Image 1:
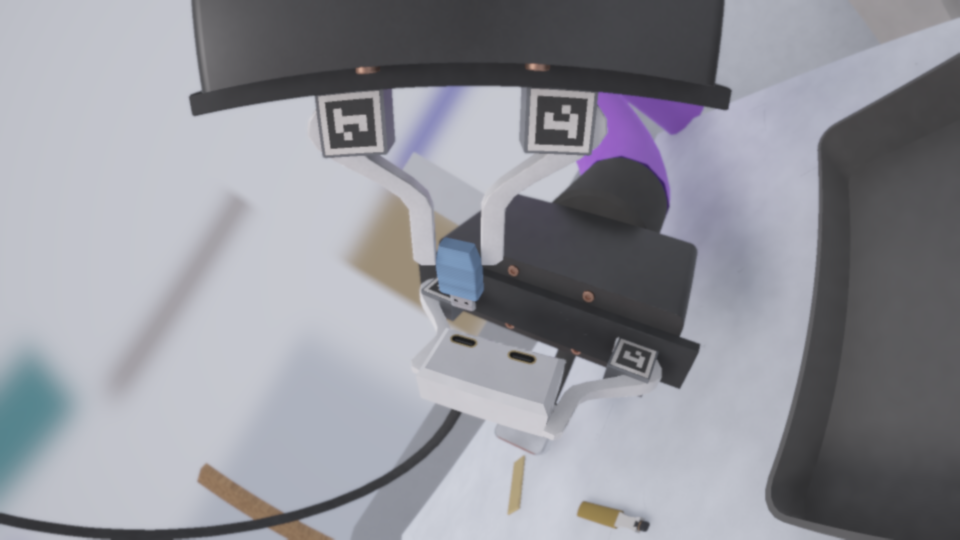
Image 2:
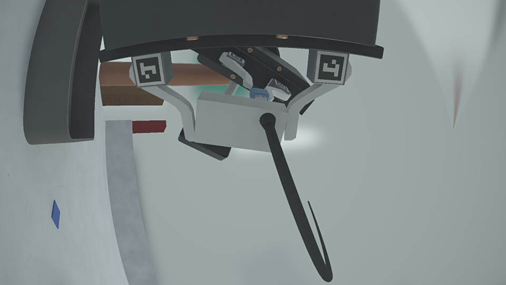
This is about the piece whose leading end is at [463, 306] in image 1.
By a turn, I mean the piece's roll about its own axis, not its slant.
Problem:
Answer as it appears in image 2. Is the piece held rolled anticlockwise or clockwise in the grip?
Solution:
Anticlockwise

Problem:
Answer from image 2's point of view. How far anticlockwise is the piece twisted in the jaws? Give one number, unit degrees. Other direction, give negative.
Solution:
+24

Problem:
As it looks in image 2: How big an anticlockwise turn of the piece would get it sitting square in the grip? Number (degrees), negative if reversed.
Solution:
-24
